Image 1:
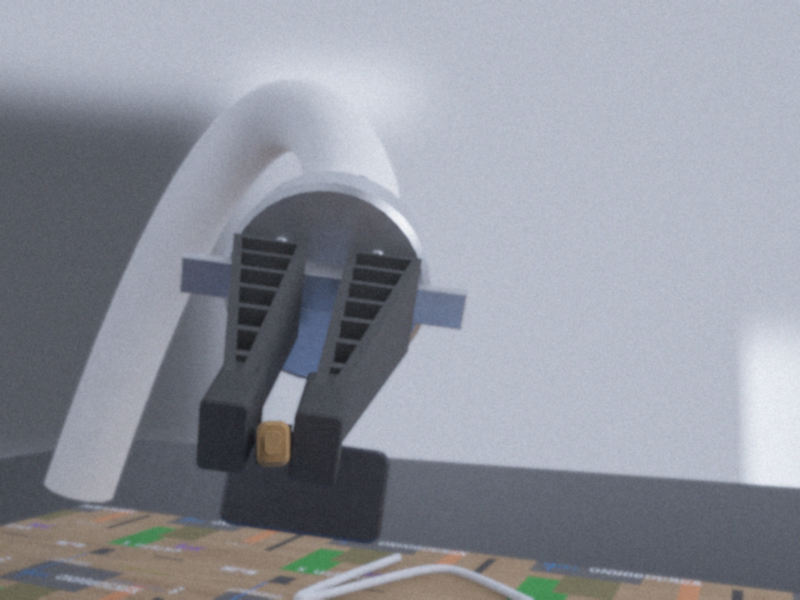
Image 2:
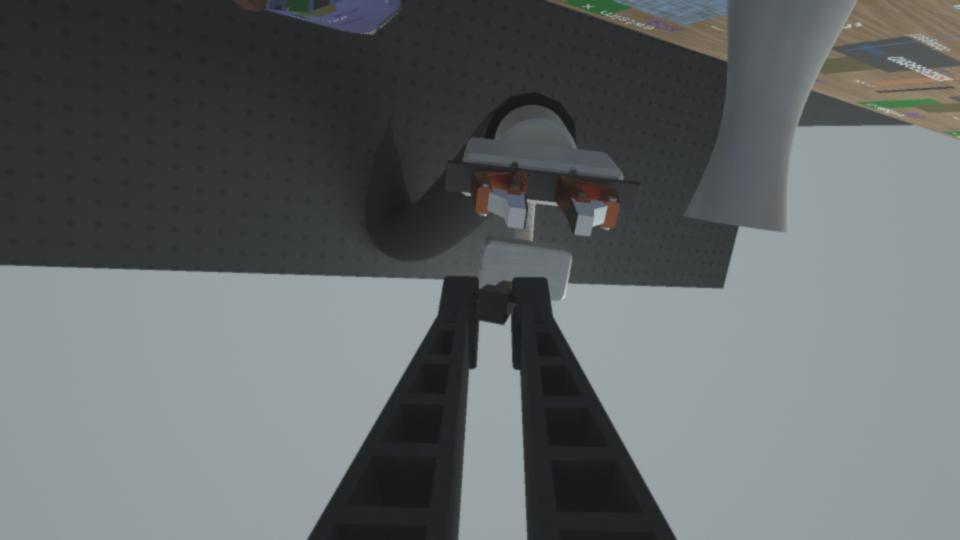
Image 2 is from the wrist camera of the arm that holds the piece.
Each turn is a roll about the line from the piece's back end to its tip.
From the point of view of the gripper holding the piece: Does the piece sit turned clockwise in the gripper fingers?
yes
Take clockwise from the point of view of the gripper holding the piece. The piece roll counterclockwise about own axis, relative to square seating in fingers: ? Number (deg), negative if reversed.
-9
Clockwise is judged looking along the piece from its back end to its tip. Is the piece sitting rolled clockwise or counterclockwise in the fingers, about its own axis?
clockwise
